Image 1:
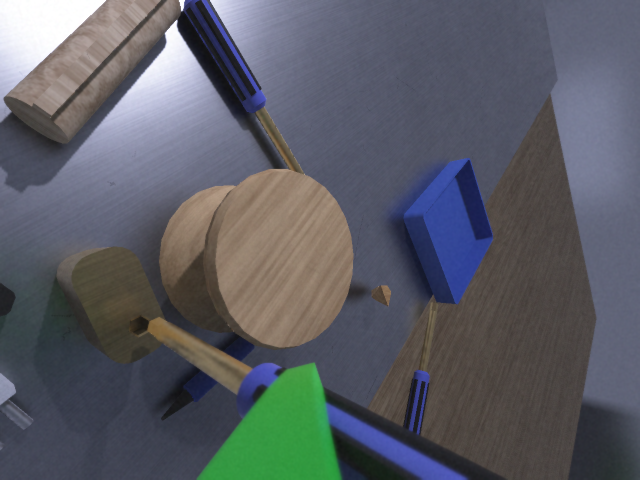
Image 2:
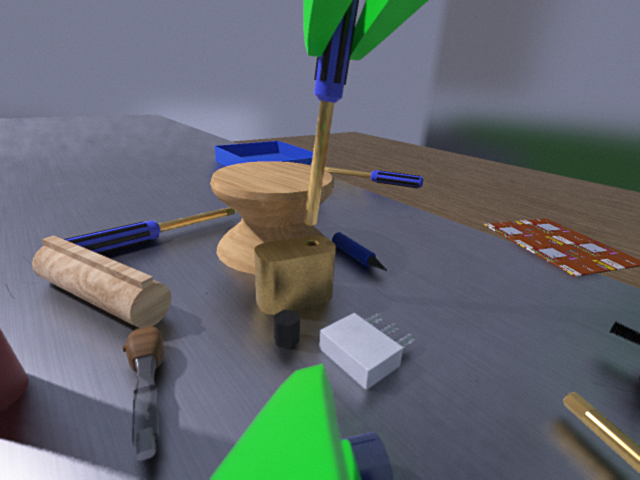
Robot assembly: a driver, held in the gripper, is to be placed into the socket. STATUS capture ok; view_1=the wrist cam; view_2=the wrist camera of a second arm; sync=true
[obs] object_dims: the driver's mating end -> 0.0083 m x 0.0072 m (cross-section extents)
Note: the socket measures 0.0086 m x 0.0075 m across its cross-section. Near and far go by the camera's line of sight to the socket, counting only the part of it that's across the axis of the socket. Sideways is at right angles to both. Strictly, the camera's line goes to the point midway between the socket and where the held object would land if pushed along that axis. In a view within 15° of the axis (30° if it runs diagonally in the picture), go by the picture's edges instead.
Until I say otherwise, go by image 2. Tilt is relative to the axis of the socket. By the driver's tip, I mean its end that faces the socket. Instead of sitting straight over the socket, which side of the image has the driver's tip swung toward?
Left
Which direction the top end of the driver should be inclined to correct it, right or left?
It should be inclined to the left.
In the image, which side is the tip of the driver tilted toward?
Left
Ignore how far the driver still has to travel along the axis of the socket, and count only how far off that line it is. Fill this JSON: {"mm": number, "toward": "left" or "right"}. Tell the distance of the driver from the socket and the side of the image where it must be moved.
{"mm": 1, "toward": "right"}
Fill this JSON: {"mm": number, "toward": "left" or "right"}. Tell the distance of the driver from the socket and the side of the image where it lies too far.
{"mm": 1, "toward": "left"}
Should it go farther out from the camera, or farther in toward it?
Farther in toward the camera, 3 mm.
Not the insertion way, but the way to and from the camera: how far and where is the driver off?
3 mm too far from the camera
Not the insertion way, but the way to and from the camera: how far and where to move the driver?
3 mm closer to the camera
